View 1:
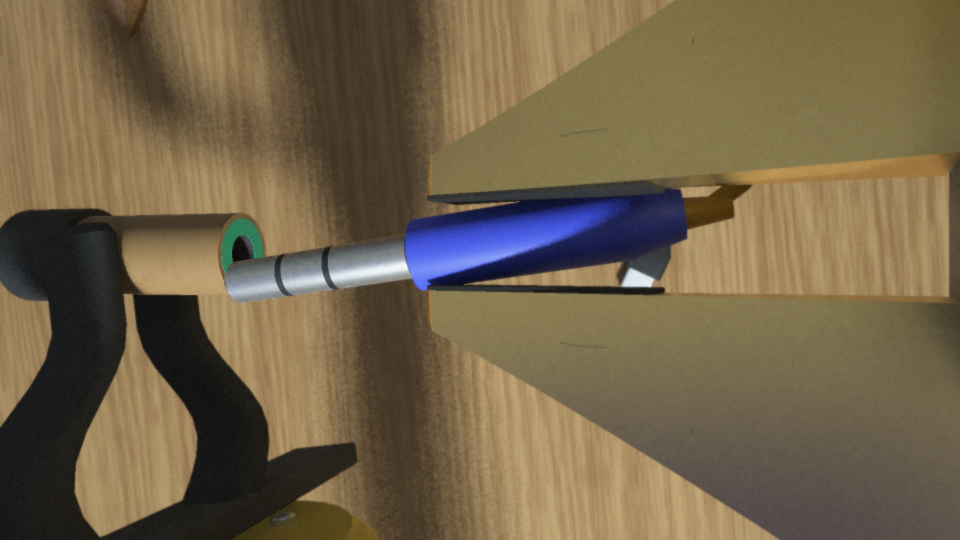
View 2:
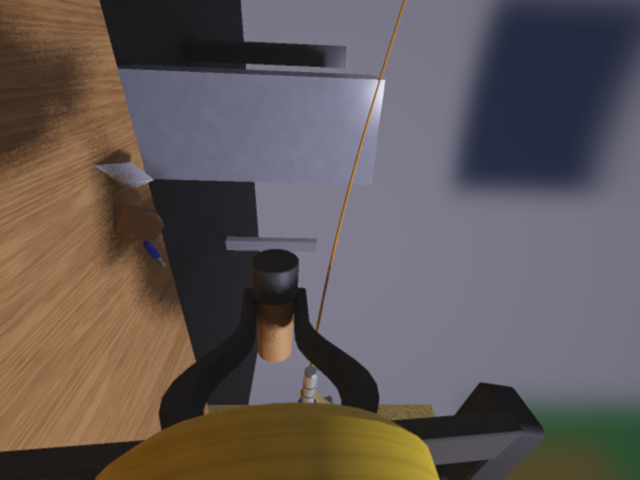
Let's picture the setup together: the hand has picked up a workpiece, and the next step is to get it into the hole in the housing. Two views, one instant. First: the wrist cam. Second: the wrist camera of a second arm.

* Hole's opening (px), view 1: x=243, y=254
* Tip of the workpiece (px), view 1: x=232, y=283
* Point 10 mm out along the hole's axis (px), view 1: x=294, y=253
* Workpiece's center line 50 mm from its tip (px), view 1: x=557, y=233
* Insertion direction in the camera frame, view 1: [-0.97, 0.00, 0.23]
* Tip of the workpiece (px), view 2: x=311, y=371
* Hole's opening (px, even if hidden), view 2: x=275, y=349
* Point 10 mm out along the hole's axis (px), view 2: x=274, y=365
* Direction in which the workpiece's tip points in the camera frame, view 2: [0.09, -0.82, -0.57]
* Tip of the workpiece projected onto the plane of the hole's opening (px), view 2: x=312, y=356
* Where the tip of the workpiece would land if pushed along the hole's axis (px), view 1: x=182, y=282

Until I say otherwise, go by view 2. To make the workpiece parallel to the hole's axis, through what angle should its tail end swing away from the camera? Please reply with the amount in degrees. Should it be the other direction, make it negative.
-8

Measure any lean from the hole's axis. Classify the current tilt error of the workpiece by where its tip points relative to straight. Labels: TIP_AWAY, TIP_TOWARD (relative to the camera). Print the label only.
TIP_TOWARD

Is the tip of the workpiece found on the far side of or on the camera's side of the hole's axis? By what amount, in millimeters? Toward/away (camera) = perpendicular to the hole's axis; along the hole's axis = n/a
Camera's side, 3.9 mm

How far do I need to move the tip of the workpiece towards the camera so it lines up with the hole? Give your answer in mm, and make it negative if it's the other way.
-3.9

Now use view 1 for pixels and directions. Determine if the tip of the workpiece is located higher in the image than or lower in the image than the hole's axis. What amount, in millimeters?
Lower, 4.8 mm

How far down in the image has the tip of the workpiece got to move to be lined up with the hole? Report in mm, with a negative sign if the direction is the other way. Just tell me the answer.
-4.8

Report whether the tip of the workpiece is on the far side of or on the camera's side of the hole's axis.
Camera's side

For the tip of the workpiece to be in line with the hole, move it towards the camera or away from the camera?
Away
